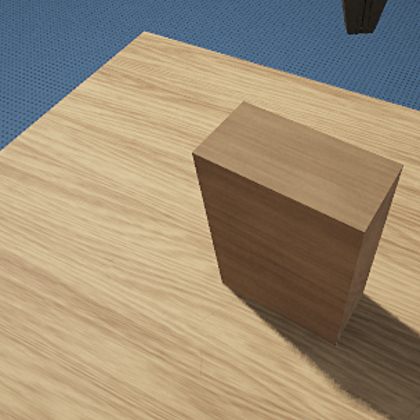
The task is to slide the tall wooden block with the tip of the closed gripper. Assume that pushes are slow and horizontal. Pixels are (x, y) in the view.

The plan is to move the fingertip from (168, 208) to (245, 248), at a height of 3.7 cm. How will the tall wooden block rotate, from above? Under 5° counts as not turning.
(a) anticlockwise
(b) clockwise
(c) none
a

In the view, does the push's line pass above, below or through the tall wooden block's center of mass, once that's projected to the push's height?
Below it

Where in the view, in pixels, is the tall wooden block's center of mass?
(294, 236)

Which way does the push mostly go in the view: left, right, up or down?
right
